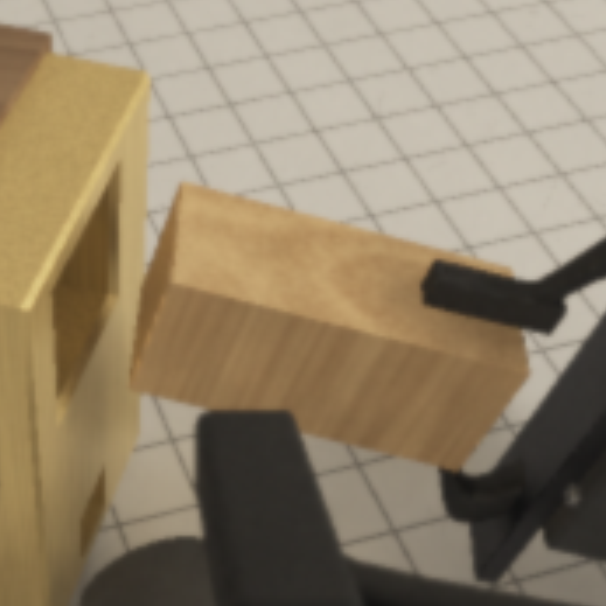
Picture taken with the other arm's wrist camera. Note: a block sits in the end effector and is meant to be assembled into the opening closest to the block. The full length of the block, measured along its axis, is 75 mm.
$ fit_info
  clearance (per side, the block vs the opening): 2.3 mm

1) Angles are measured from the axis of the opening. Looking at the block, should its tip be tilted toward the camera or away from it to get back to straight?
away
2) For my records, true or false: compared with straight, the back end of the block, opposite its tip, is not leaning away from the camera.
False
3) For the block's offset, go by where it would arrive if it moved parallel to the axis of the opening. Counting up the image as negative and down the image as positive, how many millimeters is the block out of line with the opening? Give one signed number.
-5 mm
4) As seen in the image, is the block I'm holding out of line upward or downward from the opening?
upward
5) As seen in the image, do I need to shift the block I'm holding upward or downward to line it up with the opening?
downward
